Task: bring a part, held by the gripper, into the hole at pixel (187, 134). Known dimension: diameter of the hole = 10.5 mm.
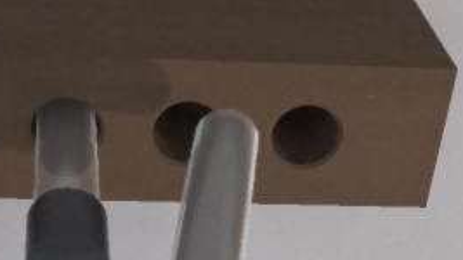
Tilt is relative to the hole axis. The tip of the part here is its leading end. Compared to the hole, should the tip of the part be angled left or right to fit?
Left.
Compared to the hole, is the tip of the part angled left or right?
Right.
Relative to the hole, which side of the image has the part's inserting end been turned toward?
Right
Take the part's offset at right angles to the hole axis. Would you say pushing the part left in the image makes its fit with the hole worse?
No
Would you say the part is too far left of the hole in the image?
No
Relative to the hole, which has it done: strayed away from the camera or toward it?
toward
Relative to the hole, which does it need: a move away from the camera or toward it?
away
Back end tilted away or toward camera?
toward
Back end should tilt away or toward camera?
away
